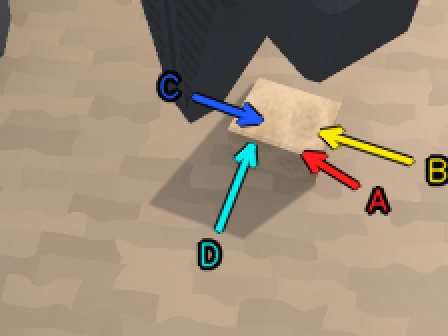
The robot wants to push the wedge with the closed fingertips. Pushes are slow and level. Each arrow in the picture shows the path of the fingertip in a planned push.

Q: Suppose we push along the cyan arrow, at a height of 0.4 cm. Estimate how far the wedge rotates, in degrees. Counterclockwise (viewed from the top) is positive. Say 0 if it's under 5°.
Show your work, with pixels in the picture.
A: The push goes from (218, 229) to (251, 146).
In the picture, it goes mostly up.
The center of mass is at (282, 131). Projected to the push's height, it's at (282, 136).
The push's line passes left of the center of mass.
Pushing up, left of the center of mass, turns it clockwise.
Answer: -33
